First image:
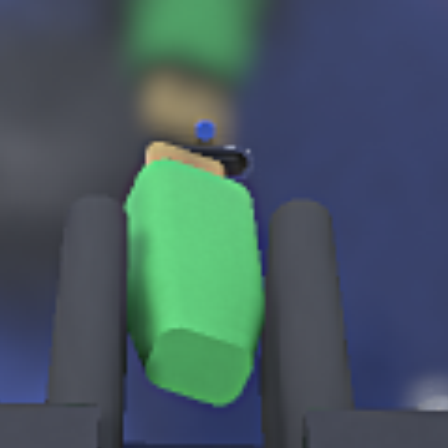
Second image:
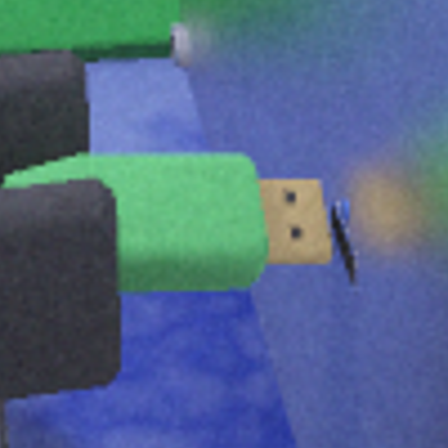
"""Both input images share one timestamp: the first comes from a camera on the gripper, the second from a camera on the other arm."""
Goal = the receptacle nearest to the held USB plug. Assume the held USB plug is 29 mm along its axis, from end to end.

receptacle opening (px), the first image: (203, 163)
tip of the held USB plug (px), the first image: (185, 161)
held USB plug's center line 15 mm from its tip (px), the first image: (191, 256)
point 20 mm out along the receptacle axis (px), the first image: (205, 326)
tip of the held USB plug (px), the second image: (323, 220)
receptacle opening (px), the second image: (344, 245)
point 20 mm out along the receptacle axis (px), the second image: (125, 274)
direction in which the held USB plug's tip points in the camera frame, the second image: [0.95, 0.01, 0.30]
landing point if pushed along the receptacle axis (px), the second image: (340, 218)
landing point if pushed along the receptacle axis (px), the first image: (185, 150)
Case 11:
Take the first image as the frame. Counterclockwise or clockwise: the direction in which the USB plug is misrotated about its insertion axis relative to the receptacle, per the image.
clockwise
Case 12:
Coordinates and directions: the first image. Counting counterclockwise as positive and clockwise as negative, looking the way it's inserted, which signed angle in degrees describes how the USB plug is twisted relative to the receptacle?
-21°
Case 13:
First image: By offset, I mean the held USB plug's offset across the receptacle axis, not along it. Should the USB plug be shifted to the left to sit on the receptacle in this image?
No
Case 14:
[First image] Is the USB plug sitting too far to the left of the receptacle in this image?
Yes
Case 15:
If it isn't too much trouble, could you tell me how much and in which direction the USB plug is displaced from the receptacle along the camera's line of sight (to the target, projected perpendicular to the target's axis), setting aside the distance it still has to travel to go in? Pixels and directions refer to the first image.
1.7 mm toward the camera
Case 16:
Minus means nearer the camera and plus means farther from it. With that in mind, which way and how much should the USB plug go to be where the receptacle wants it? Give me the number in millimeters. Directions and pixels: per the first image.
+1.7 mm
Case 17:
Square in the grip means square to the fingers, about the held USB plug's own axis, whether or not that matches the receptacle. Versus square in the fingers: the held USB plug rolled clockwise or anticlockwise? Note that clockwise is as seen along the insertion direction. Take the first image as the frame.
clockwise
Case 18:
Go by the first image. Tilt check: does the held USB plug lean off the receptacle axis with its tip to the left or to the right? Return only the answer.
left
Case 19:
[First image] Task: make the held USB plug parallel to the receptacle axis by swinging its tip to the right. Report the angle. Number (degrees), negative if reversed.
2
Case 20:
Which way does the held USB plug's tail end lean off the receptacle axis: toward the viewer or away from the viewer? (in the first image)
toward
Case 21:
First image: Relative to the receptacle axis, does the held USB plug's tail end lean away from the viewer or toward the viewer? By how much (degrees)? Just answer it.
10° toward
